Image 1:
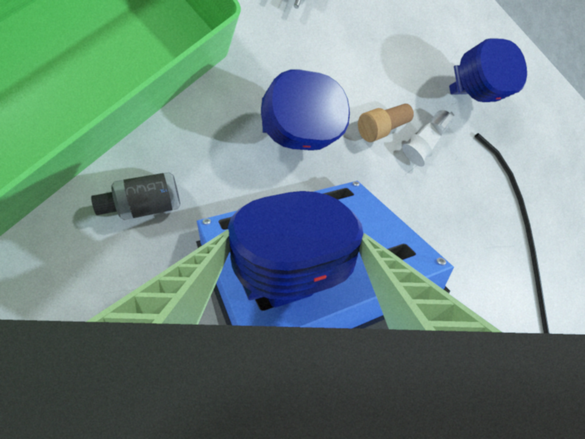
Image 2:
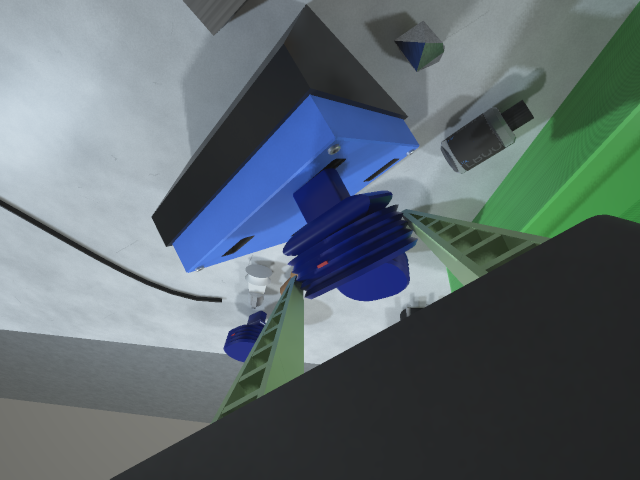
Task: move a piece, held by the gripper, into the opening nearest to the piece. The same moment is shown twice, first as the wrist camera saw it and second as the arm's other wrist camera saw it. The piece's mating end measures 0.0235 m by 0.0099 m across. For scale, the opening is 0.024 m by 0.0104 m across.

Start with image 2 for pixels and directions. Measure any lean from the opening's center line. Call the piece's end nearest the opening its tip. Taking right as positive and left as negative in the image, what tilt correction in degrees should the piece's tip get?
-2°
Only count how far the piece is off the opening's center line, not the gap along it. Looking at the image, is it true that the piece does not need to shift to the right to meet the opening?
No
